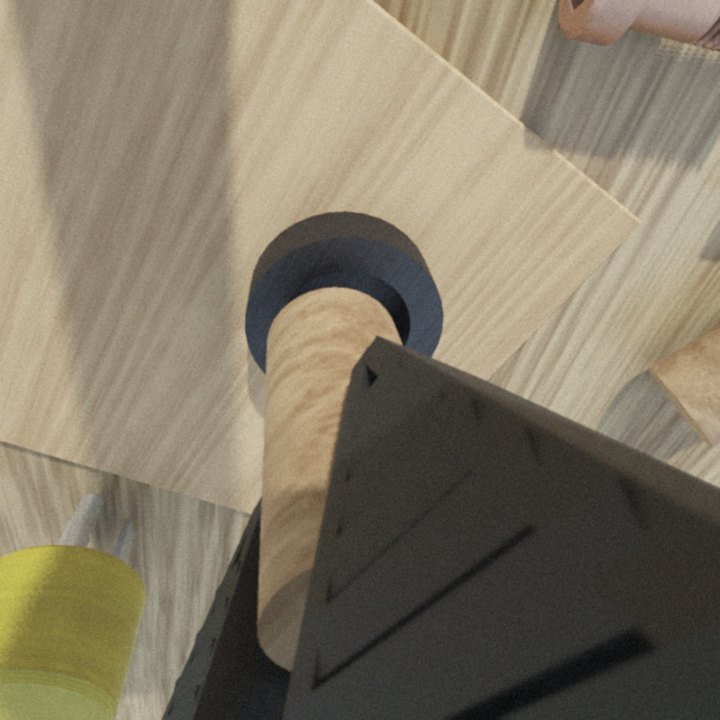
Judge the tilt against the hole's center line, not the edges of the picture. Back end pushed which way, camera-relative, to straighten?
Away from the camera.
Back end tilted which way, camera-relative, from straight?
Toward the camera.
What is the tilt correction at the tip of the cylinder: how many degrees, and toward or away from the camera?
3.2° toward the camera
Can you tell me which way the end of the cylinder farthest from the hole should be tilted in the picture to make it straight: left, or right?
Left
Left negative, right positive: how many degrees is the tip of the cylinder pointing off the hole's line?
-2.7°
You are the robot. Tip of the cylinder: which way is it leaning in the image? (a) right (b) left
b
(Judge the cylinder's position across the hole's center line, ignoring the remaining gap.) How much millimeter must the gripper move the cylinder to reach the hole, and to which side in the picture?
2.2 mm to the right
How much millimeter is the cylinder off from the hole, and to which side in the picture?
2.2 mm to the left
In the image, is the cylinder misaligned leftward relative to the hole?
Yes
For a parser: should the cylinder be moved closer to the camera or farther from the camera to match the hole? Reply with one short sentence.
It should be moved farther from the camera.
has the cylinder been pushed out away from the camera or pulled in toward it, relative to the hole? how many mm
pulled in toward the camera, 1.5 mm
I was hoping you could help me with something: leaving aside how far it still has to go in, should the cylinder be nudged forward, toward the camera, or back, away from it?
back
